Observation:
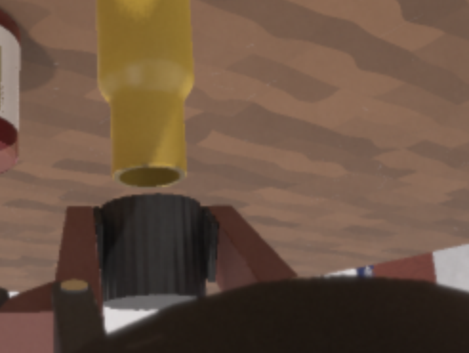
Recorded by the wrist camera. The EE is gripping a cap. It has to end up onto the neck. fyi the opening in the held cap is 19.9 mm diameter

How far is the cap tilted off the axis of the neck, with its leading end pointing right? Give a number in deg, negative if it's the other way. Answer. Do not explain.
0.0
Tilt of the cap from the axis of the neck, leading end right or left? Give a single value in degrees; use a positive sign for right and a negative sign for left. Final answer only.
0.0
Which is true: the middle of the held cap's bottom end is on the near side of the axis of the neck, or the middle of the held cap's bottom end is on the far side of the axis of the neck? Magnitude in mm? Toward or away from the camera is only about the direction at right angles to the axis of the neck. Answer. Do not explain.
0.0 mm
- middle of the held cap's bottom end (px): [150, 208]
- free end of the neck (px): [149, 177]
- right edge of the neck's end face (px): [187, 175]
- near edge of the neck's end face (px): [149, 164]
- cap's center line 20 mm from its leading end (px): [153, 286]
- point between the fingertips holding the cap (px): [149, 234]
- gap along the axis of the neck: 8.4 mm
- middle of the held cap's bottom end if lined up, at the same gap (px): [150, 208]
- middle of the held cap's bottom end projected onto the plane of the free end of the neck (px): [149, 177]
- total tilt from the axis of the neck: 0.0 deg
